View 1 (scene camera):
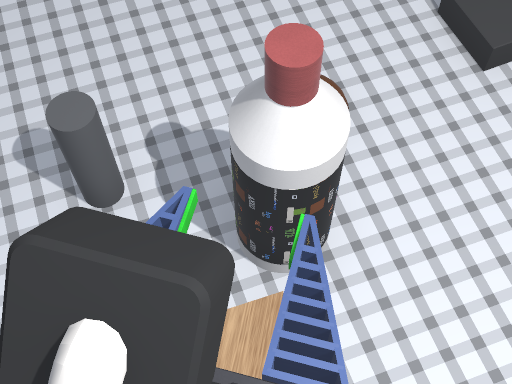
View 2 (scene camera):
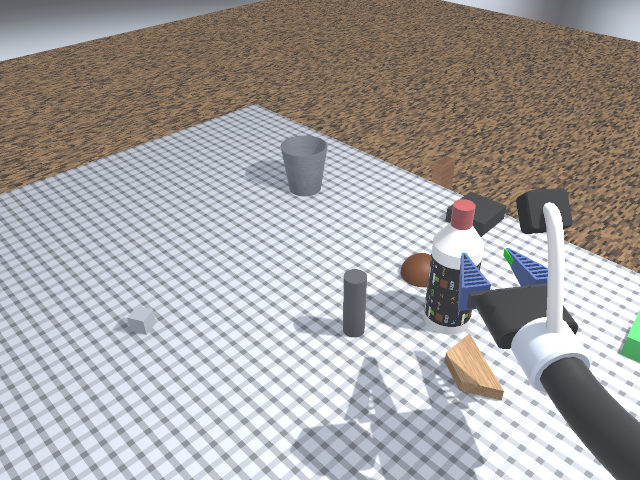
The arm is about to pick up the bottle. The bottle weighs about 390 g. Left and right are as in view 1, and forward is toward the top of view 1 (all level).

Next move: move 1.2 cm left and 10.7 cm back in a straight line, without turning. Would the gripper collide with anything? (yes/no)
no
